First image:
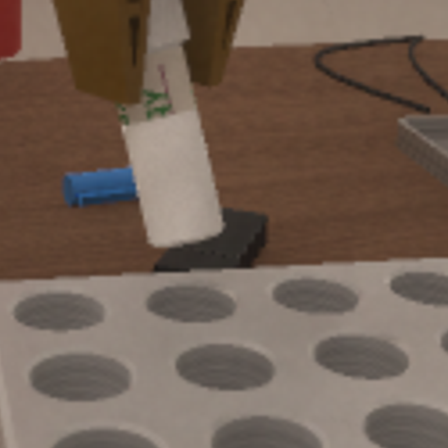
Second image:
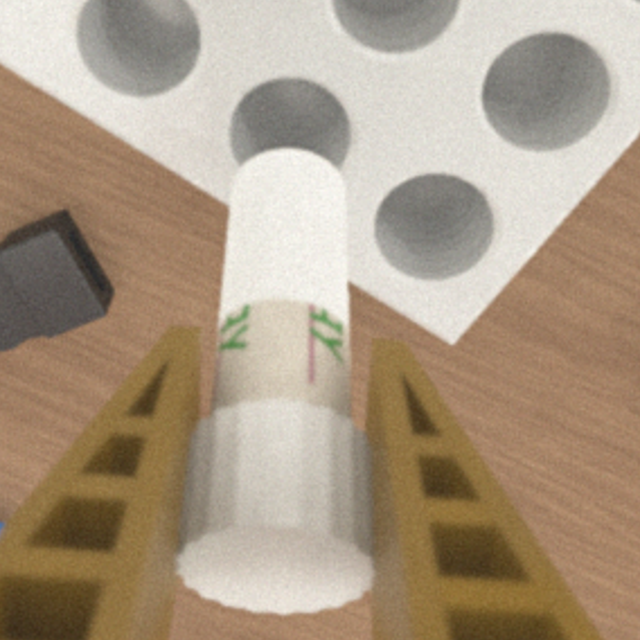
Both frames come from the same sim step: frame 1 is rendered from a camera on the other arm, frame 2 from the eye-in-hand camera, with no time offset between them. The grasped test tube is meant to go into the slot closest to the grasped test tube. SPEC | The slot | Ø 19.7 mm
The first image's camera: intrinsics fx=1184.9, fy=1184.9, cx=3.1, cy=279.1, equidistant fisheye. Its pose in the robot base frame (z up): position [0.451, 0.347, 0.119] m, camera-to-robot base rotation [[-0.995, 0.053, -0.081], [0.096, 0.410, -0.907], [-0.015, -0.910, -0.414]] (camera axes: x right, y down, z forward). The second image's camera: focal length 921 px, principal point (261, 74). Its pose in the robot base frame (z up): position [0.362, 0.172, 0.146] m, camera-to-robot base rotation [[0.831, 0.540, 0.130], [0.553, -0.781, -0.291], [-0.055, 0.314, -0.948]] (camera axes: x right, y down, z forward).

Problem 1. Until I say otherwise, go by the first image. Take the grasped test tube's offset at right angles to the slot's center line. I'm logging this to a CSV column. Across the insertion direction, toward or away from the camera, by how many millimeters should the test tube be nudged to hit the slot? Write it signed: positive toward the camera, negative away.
1
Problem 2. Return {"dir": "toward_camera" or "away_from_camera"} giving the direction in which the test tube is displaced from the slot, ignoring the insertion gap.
{"dir": "away_from_camera"}
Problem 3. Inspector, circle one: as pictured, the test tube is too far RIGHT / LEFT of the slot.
Left
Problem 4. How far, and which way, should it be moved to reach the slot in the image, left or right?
1 mm right
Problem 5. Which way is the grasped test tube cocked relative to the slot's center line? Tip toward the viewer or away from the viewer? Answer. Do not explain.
Toward
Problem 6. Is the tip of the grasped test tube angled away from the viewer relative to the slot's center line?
No
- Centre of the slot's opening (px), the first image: (191, 300)
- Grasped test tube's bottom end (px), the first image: (187, 238)
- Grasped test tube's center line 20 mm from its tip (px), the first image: (166, 146)
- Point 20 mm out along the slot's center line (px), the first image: (195, 213)
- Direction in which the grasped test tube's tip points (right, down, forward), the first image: [0.24, 0.96, 0.14]
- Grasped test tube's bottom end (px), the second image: (288, 185)
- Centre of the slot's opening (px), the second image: (289, 138)
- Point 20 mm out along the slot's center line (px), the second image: (285, 192)
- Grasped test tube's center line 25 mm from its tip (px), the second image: (283, 330)
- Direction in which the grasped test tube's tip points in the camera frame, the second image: [0.05, -0.63, 0.78]
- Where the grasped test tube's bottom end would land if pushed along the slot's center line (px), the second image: (290, 148)
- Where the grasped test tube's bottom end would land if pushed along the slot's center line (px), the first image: (184, 297)
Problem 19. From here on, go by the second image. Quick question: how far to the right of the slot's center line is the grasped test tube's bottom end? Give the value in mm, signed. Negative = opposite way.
0
